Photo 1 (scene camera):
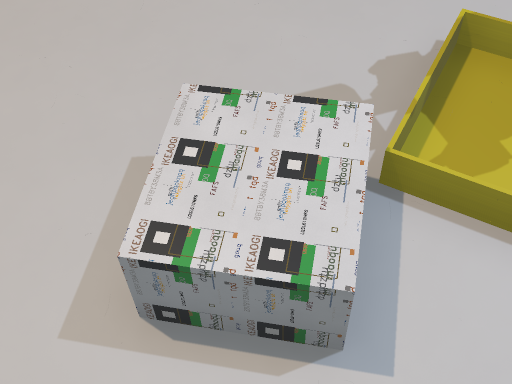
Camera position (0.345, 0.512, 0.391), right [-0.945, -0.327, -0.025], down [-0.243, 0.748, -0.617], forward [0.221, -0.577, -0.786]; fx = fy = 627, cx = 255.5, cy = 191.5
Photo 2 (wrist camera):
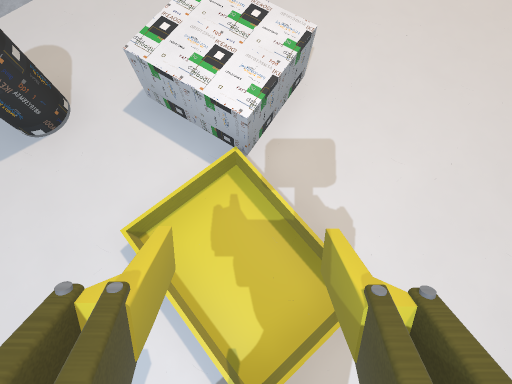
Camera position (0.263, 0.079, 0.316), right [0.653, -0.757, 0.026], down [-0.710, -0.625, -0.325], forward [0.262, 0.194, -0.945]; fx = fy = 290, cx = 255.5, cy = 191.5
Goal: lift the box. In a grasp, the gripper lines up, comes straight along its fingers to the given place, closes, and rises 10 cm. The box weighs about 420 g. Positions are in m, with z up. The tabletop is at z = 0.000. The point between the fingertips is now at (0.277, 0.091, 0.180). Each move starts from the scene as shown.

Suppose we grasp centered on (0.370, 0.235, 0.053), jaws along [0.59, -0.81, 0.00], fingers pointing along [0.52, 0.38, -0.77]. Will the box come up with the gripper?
No

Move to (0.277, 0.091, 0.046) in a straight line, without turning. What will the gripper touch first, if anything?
Nothing
